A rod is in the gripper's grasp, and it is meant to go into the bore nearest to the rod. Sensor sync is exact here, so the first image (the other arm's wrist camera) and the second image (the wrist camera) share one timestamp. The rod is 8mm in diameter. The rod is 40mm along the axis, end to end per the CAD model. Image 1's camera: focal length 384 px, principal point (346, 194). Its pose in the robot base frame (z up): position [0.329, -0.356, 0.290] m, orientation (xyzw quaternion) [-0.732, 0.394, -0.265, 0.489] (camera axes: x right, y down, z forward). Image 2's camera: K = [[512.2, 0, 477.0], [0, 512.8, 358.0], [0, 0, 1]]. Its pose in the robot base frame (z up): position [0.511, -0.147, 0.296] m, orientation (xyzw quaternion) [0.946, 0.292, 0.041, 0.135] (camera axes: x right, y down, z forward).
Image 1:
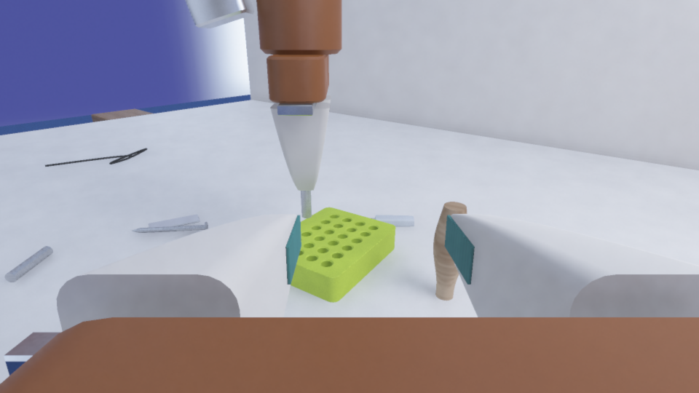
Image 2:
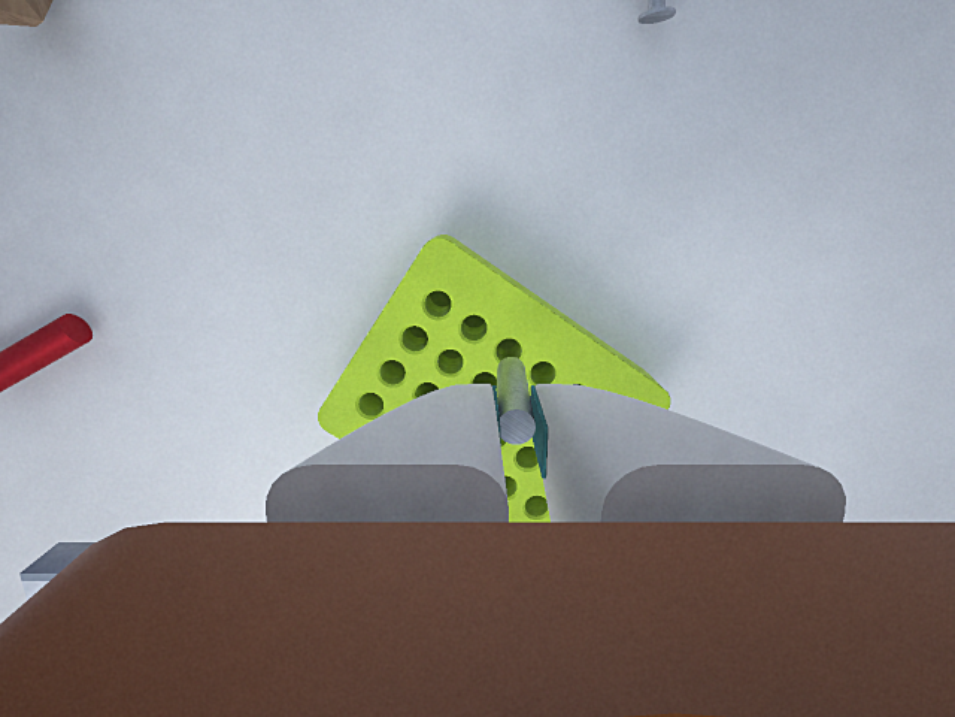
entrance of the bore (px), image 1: (306, 233)
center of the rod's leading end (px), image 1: (306, 216)
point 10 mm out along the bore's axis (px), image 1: (305, 222)
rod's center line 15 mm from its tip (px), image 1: (306, 199)
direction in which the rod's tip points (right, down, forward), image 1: [0.00, 0.91, 0.41]
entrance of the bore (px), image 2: (509, 351)
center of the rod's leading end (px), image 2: (511, 370)
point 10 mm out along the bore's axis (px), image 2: (511, 360)
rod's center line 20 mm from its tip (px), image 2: (513, 394)
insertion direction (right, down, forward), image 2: [0.00, -0.28, 0.96]
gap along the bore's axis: 16.0 mm
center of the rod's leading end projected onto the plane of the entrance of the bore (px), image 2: (507, 354)
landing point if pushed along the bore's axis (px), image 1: (307, 233)

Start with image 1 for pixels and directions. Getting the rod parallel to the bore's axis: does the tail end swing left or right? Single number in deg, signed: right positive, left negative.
0.2

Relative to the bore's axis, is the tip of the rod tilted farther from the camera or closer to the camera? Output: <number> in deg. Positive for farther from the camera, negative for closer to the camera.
2.0

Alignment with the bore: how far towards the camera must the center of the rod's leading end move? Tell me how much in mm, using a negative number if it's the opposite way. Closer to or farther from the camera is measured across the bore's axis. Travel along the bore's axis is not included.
-0.5

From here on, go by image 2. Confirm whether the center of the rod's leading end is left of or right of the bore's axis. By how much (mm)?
0.6 mm left
